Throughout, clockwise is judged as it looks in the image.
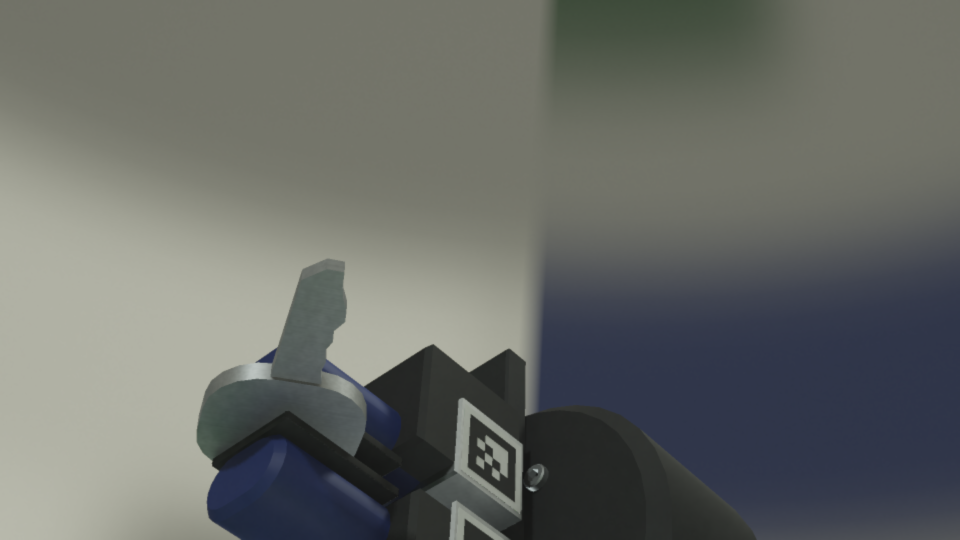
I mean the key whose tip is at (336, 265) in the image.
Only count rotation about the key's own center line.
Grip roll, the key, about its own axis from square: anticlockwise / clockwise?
anticlockwise
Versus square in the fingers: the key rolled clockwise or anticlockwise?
anticlockwise
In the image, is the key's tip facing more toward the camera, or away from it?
toward
